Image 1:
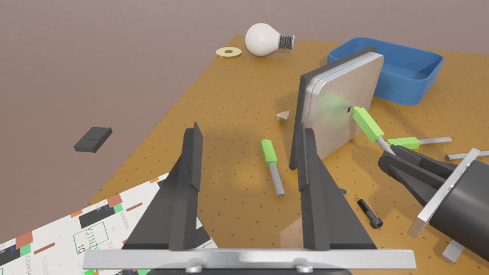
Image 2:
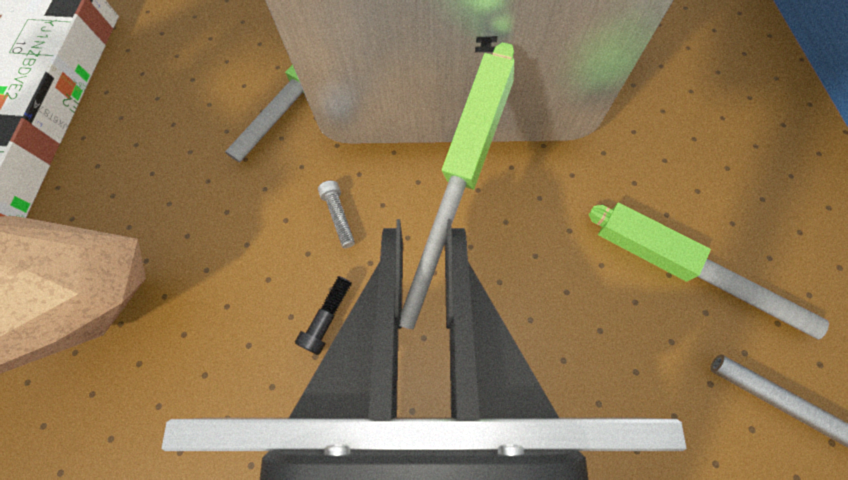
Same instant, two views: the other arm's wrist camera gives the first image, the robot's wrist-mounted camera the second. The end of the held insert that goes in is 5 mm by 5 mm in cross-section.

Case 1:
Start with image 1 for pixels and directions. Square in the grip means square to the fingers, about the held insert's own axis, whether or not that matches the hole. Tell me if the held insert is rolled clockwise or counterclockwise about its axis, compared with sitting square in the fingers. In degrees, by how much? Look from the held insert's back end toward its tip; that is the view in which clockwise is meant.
counterclockwise, 11°

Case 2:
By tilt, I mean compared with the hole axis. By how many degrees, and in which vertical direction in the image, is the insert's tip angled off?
24° up

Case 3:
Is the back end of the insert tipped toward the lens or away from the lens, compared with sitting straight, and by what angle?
Toward the lens, 10°

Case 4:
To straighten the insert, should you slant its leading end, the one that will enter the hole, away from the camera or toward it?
toward

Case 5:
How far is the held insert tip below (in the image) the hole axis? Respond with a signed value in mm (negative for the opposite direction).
-4.0

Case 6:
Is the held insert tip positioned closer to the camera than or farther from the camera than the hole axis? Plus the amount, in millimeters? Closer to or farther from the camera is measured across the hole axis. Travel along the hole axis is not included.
farther, 4.1 mm

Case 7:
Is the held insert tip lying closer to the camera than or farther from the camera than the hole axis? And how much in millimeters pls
farther, 4.1 mm

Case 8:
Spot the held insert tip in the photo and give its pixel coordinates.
(354, 107)

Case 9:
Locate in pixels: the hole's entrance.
(348, 109)

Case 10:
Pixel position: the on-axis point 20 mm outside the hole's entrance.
(367, 118)

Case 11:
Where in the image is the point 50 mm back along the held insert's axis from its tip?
(385, 147)

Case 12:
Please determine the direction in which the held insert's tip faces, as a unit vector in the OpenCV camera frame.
[-0.32, -0.76, 0.57]

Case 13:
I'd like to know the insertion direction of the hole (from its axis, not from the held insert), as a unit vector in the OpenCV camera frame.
[-0.65, -0.46, 0.60]

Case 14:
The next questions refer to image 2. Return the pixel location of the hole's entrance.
(486, 44)

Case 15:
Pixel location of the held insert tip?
(507, 46)

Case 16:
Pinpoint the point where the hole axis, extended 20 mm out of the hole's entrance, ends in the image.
(489, 103)

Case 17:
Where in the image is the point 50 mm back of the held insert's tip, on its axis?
(445, 216)

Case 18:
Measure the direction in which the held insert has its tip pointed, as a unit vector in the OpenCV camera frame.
[0.34, -0.94, 0.07]

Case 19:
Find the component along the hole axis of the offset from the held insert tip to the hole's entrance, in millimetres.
2.1 mm

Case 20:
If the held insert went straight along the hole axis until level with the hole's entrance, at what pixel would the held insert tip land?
(506, 40)

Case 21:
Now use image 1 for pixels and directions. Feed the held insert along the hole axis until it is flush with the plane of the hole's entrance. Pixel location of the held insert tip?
(352, 106)
